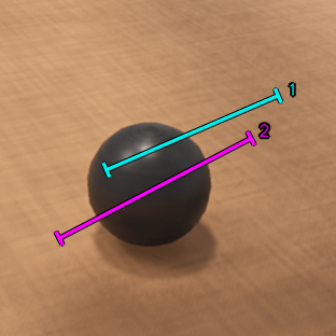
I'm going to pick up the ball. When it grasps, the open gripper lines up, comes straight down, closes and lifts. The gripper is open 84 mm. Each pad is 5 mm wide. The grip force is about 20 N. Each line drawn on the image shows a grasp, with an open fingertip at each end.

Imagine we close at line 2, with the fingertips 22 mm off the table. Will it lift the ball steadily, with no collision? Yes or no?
Yes
